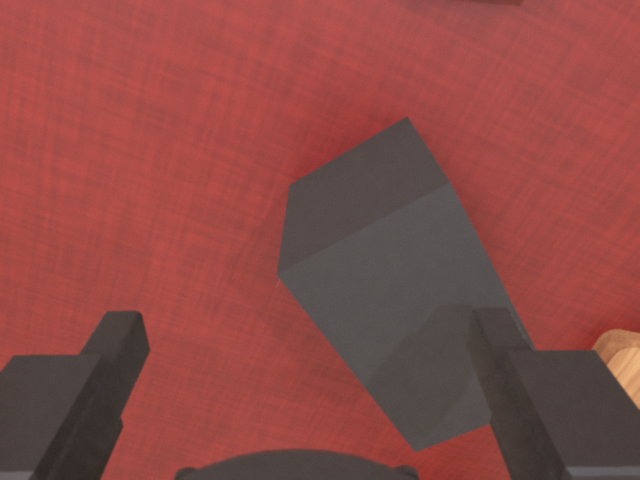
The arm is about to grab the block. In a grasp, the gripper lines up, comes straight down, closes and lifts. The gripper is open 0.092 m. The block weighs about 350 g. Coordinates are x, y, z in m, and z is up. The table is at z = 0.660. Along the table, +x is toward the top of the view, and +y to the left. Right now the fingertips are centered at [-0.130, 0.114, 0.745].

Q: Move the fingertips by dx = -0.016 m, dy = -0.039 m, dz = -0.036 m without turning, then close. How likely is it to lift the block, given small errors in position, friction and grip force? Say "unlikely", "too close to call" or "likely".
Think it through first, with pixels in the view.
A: Open fingertips: [290, 300] and [538, 298]
Their height above the table: 0.049 m
Way in: clear.
The fingers overlap it by 0.023 m from their tips.
Width at the pads: 0.077 m
Once gripped, the pads press on it about 15° from head-on.
Weight: about 350 g
Center of mass: [411, 279], 0.001 m horizontally from the middle of where it's gripped
The pads can hold that.
Answer: likely

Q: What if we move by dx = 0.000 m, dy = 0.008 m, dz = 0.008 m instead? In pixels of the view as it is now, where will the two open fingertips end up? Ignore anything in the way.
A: [109, 349] and [447, 346]

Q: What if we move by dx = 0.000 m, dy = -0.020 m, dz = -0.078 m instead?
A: [251, 213] and [464, 211]

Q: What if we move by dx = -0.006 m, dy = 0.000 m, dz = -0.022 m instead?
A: [171, 302] and [446, 300]

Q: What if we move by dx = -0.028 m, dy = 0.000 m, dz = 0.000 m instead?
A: [163, 400] and [453, 398]
